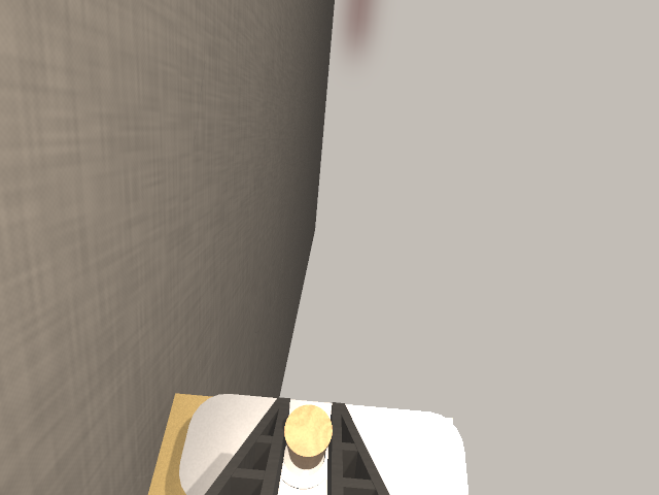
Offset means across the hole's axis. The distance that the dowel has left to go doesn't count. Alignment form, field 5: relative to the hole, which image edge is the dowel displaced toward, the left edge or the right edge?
Right edge
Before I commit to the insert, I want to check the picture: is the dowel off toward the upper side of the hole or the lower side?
It's off toward the upper side in the picture.
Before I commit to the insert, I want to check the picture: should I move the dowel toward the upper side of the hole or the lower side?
Move it toward the lower side in the picture.
